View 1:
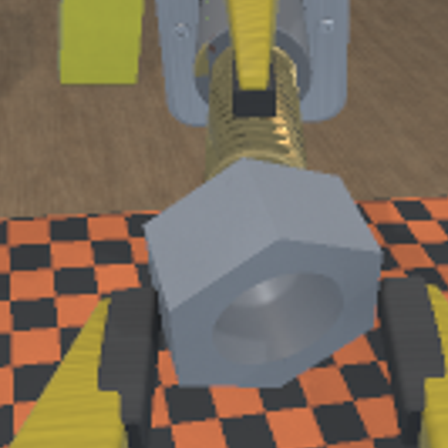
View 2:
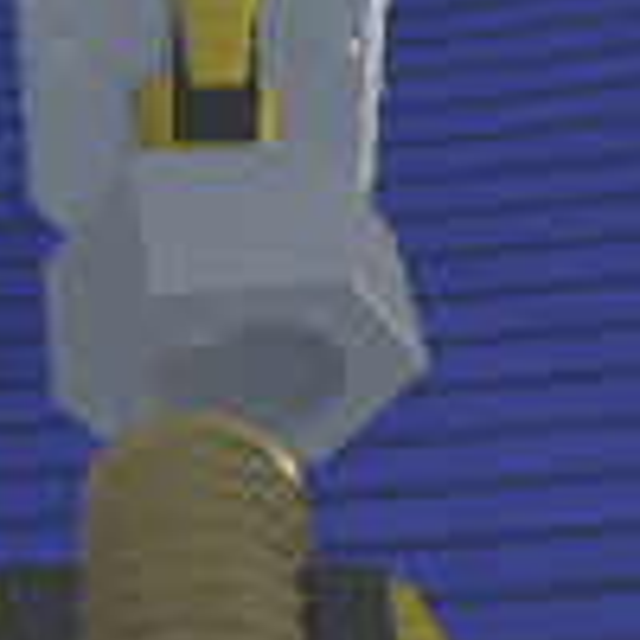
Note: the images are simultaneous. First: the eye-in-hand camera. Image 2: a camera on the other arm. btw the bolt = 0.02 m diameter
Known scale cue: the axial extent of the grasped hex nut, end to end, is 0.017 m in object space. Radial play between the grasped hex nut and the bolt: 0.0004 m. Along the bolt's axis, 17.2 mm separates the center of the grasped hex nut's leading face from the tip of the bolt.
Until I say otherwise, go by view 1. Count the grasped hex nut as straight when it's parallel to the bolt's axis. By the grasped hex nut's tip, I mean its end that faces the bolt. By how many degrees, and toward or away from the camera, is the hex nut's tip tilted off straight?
7 degrees, toward the camera.
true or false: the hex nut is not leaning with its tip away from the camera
true
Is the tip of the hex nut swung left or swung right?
It's swung left.
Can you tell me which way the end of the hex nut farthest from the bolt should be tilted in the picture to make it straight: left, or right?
Left
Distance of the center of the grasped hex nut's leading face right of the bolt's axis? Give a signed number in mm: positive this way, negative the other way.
-2.1
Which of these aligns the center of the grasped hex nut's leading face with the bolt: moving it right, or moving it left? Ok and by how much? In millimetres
2.1 mm right
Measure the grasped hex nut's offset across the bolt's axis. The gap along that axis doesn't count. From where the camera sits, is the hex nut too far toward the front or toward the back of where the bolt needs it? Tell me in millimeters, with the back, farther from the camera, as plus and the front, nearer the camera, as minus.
-5.0 mm
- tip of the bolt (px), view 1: (256, 194)
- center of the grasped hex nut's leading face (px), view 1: (245, 237)
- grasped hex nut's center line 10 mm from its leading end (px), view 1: (264, 284)
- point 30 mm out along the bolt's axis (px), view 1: (259, 317)
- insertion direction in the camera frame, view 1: [-0.03, -0.53, 0.85]
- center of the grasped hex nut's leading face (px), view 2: (244, 385)
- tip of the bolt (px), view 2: (192, 493)
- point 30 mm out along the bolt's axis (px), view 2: (192, 291)
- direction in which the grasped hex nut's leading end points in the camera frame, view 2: [0.13, 0.75, -0.65]
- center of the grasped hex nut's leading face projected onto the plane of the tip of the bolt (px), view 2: (249, 510)
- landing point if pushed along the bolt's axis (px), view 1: (244, 173)
